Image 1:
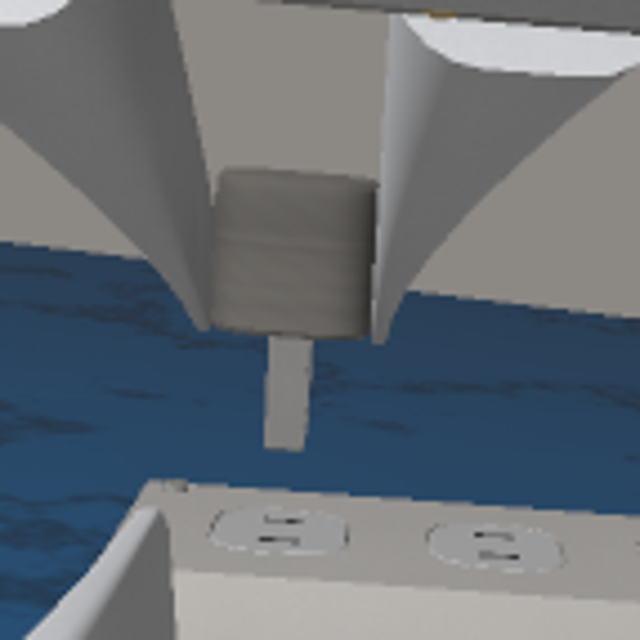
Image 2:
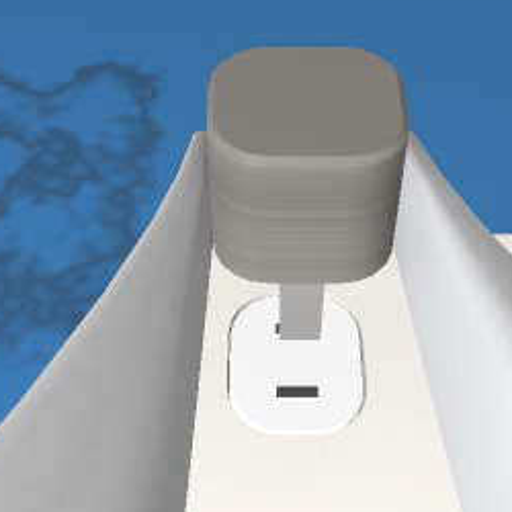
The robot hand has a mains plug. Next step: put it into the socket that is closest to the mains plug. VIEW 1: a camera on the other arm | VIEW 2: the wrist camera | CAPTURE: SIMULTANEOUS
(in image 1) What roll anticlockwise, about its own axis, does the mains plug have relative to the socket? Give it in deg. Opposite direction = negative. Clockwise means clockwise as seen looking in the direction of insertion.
0
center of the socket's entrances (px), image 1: (281, 530)
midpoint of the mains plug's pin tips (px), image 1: (285, 441)
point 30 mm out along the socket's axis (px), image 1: (290, 351)
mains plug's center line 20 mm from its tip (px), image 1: (292, 319)
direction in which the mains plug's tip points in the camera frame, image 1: [-0.08, 0.95, 0.31]
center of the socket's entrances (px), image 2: (296, 359)
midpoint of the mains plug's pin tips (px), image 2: (298, 304)
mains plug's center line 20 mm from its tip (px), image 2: (302, 218)
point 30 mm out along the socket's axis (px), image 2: (301, 242)
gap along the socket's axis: 15 mm
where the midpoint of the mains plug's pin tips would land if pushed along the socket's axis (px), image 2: (296, 359)
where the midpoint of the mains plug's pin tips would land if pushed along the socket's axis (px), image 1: (281, 530)

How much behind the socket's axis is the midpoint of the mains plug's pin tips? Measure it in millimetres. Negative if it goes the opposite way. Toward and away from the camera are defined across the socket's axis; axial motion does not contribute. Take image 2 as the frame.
0
